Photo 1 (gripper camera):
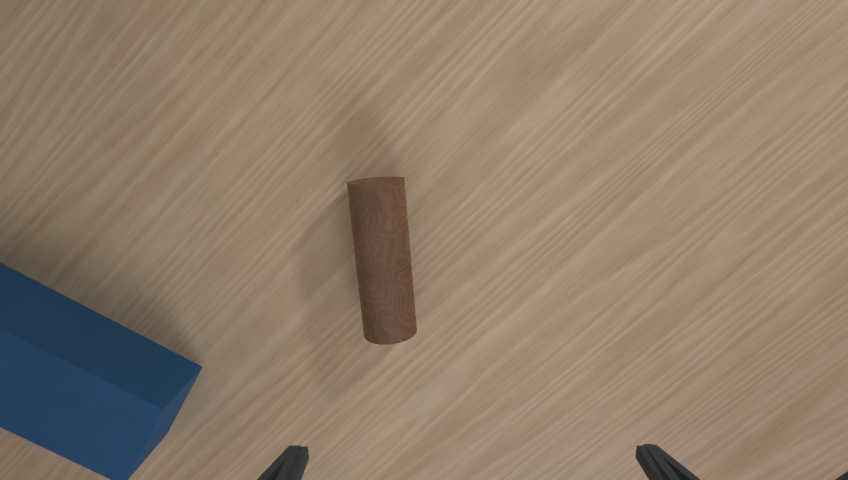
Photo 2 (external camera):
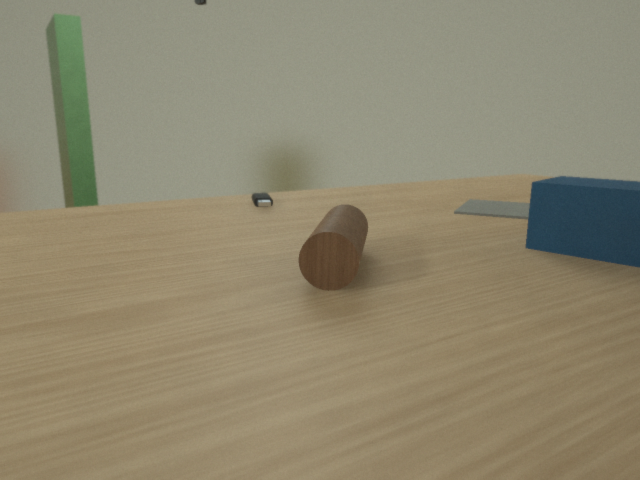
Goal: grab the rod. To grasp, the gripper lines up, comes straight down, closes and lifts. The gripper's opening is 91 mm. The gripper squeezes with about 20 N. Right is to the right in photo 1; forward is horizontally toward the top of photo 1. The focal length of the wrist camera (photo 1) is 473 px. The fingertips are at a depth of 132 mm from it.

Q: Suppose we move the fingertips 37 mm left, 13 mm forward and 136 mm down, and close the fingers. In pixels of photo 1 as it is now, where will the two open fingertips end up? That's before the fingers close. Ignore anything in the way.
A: [302, 264] and [466, 262]

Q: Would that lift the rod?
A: Yes.

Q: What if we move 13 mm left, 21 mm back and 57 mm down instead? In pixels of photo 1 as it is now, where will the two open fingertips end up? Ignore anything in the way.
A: [315, 401] and [539, 400]

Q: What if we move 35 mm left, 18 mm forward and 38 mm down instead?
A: [234, 332] and [494, 330]

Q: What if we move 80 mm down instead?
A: [354, 329] and [559, 328]

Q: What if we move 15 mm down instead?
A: [321, 418] and [614, 417]

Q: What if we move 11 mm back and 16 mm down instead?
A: [323, 446] and [610, 445]
